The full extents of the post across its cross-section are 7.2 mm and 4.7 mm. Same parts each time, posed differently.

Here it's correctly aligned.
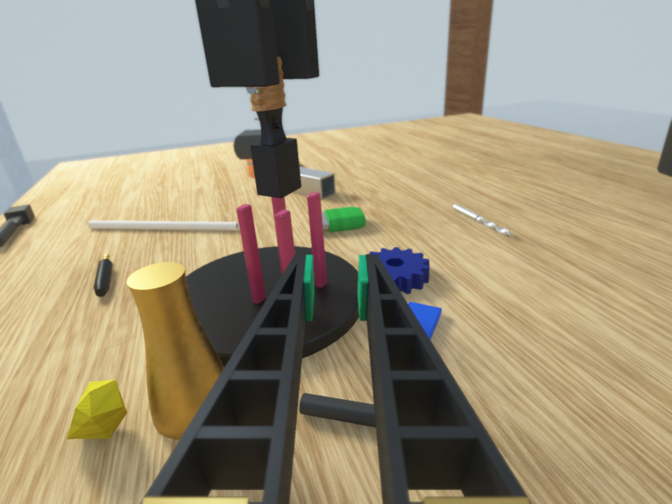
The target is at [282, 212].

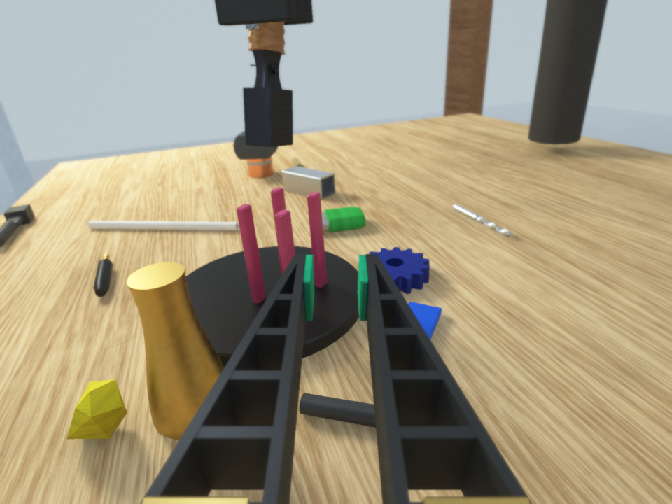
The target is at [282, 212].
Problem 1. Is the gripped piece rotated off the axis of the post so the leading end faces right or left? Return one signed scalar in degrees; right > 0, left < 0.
-6
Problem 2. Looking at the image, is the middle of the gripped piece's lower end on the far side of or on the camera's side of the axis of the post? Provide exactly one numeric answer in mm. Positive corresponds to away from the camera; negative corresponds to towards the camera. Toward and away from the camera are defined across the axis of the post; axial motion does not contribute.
-0.7
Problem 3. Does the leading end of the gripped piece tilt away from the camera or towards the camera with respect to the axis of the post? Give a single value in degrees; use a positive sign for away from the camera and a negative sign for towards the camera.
-7

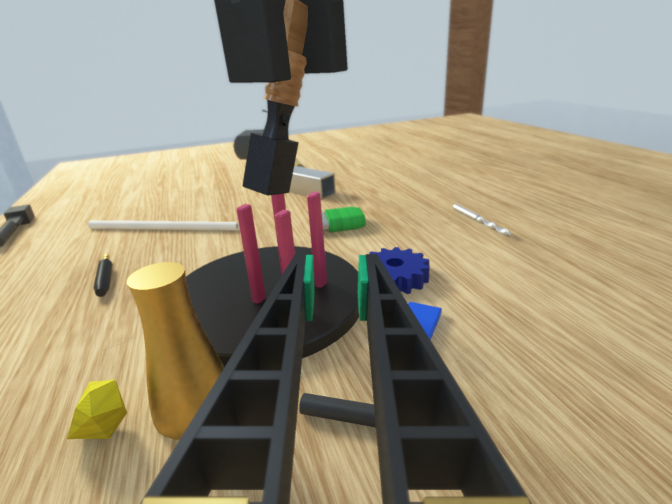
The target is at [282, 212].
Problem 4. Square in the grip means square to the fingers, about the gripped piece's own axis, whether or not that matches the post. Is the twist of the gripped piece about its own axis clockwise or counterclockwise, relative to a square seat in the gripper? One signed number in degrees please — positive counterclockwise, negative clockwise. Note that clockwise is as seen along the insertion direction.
13
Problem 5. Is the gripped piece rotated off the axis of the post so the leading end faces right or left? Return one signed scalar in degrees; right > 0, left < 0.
-17
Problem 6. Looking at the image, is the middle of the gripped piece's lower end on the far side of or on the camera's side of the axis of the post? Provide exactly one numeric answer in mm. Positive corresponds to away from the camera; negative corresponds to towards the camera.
-7.8
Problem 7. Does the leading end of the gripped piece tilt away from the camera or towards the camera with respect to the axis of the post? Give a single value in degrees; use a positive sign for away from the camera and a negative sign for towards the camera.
-5

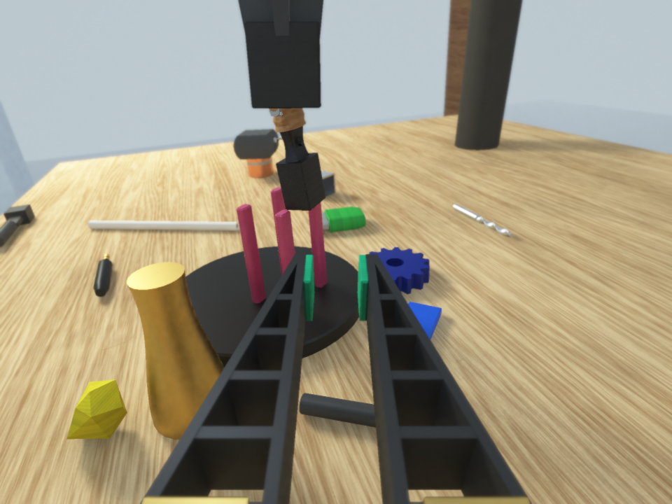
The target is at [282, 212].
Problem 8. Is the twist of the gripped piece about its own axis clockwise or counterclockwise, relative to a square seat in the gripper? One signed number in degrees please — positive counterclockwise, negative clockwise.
-27
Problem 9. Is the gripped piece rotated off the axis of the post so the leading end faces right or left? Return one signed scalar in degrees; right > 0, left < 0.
5
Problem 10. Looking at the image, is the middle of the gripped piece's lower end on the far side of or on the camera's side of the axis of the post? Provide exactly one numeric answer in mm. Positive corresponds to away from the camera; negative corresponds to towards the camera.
4.8

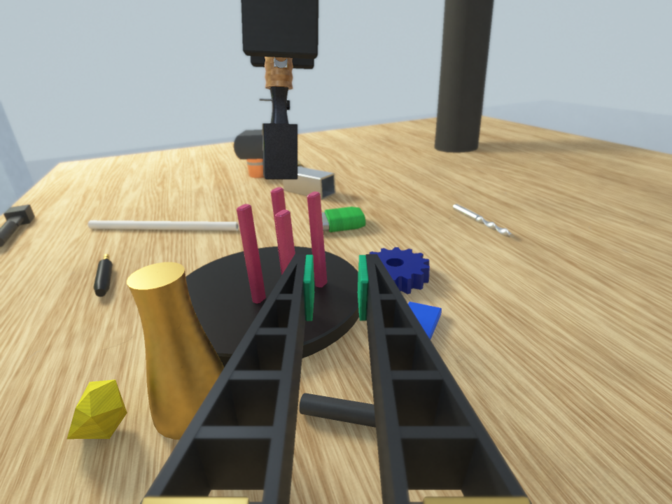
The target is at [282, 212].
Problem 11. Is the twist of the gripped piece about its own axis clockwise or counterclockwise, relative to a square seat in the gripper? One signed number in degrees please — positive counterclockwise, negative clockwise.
6
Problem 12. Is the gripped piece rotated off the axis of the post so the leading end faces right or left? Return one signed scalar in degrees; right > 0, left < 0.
-6
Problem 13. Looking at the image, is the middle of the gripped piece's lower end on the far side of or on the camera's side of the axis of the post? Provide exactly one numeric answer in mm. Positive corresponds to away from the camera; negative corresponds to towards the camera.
-4.8
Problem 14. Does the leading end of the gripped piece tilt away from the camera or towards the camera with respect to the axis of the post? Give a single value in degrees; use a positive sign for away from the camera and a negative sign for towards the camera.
-10

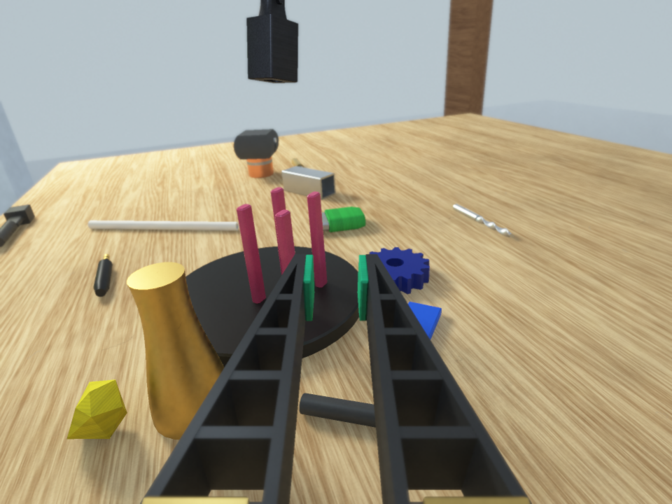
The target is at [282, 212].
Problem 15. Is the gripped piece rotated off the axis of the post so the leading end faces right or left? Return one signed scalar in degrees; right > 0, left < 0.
-7
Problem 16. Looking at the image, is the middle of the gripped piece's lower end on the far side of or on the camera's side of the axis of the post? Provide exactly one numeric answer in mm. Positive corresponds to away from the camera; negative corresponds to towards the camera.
4.0
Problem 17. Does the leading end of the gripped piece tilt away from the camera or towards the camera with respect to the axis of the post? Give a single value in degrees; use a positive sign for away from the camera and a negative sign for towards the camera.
-9

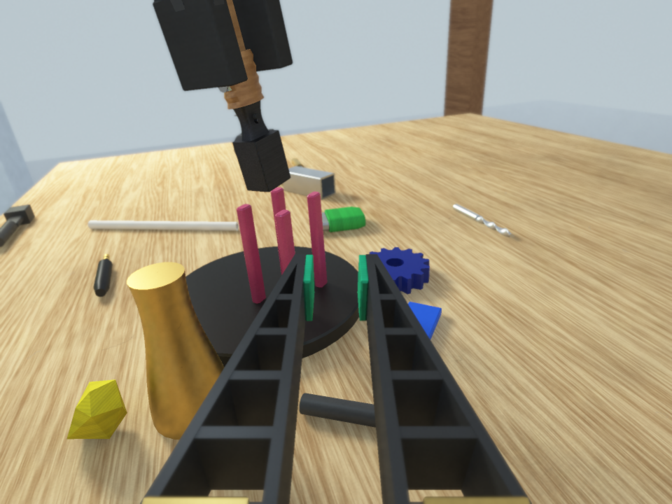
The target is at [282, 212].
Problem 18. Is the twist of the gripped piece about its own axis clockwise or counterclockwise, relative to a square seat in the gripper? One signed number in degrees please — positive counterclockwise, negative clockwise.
-1
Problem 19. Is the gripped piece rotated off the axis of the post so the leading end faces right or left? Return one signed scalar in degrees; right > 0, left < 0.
8
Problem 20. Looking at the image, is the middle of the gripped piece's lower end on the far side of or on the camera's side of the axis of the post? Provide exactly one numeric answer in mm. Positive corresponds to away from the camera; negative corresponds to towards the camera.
2.8
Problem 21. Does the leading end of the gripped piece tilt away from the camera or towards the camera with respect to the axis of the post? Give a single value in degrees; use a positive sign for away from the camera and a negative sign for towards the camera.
3

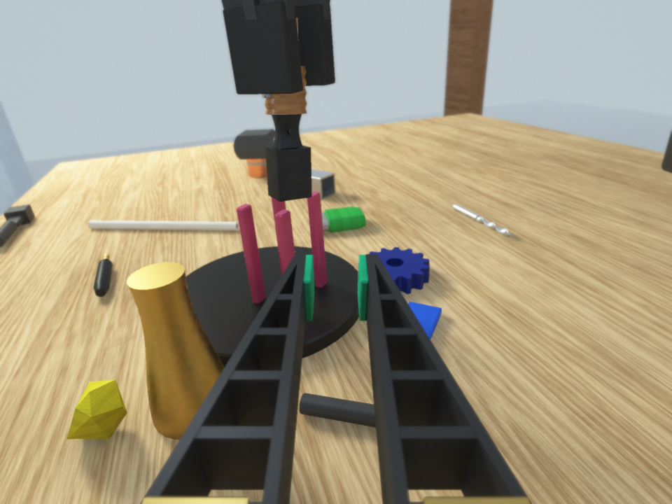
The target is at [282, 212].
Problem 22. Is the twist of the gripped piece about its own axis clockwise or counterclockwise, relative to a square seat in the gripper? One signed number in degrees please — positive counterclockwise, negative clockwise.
-31
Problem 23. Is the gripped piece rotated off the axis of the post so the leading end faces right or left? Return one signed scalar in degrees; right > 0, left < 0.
-4
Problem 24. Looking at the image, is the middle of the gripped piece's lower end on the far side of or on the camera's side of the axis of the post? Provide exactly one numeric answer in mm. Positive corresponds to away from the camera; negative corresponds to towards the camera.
0.9
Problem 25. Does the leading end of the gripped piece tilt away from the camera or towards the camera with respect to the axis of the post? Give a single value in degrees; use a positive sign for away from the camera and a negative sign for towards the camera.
-4
